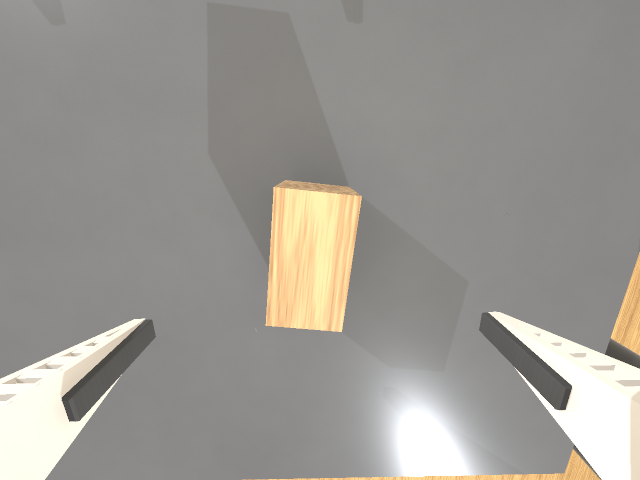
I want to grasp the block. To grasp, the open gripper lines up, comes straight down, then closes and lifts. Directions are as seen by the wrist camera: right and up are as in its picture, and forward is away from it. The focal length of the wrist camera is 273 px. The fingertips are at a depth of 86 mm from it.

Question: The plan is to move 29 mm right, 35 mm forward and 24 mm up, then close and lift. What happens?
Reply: It's held firmly, and lifts cleanly.

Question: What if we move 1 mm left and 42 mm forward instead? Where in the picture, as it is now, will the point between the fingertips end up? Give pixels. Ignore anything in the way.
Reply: (317, 296)

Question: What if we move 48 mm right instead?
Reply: (470, 324)

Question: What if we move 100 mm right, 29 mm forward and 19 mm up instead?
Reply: (557, 257)

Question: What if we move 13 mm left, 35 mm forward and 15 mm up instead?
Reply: (289, 265)

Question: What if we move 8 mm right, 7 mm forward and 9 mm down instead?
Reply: (343, 345)

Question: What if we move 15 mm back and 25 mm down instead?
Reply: (318, 435)
